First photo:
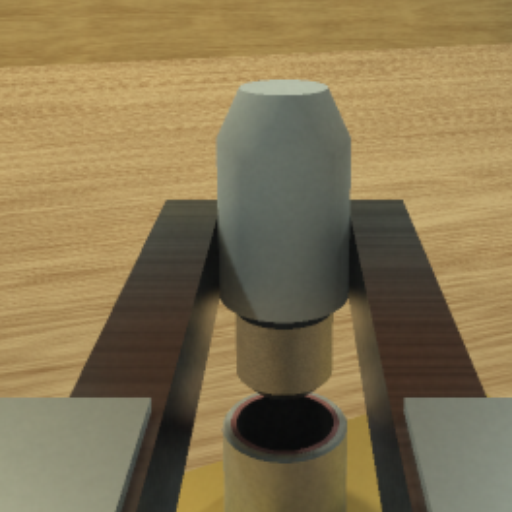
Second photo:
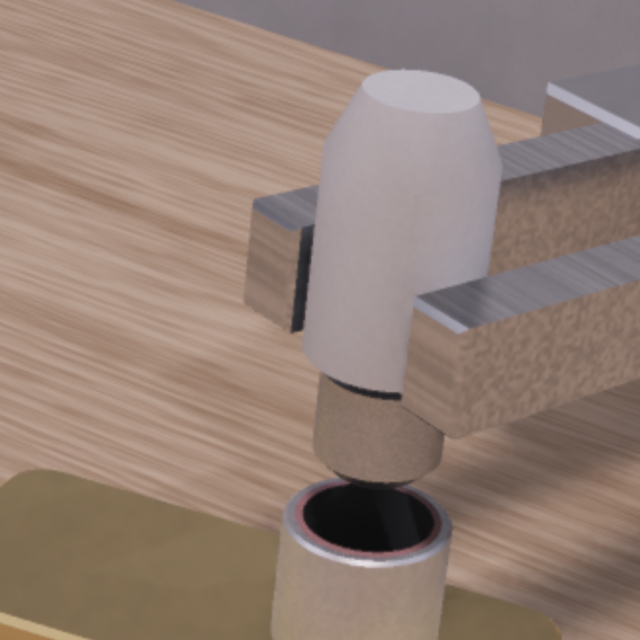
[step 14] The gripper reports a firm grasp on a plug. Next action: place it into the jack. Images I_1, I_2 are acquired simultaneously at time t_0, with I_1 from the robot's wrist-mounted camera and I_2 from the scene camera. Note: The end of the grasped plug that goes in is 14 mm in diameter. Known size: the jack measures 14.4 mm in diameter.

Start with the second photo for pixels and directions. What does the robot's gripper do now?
It's lined up and straight, so slide it straight in.
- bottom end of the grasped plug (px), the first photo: (284, 381)
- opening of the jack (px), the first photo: (285, 421)
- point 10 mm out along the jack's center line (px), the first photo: (284, 360)
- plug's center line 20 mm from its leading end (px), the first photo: (284, 253)
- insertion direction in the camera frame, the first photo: [0.00, 0.97, 0.24]
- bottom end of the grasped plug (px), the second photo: (375, 466)
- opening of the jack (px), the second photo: (368, 517)
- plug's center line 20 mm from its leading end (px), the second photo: (395, 300)
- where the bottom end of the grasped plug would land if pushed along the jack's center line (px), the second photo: (368, 518)
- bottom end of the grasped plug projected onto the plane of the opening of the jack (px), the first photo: (284, 421)
